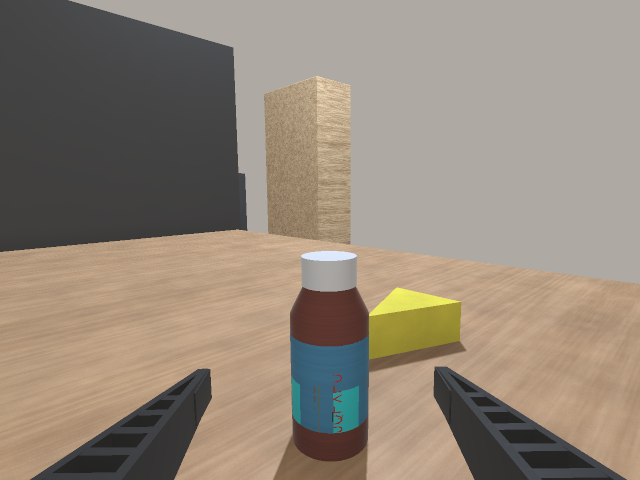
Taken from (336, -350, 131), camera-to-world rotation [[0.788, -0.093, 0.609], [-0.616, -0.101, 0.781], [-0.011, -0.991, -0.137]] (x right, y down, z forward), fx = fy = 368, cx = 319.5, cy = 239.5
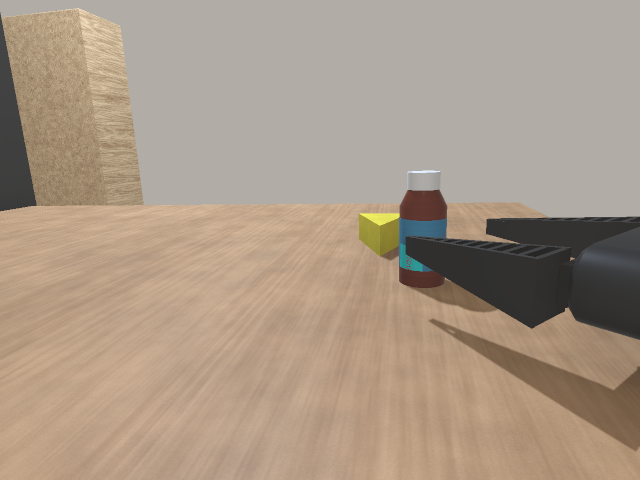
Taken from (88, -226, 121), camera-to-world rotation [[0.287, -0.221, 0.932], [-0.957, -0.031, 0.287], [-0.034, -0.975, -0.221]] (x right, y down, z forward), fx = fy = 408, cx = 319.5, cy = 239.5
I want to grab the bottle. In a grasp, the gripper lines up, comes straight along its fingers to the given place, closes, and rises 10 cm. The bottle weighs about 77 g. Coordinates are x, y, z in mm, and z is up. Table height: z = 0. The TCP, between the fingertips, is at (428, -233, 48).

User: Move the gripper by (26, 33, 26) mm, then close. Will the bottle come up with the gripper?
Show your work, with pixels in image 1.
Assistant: Open fingertips: (232, 297) and (412, 295)
Their height above the table: 74 mm
Way in: clear.
The fingers overlap it by 28 mm from their tips.
Width at the pads: 40 mm
Once gripped, the pads press on it head-on.
Weight: about 77 g
Center of mass: (329, 357)
The pads can hold that.
Answer: Yes

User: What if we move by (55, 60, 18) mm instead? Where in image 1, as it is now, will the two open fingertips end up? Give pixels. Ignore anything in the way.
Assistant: (255, 291) and (405, 290)
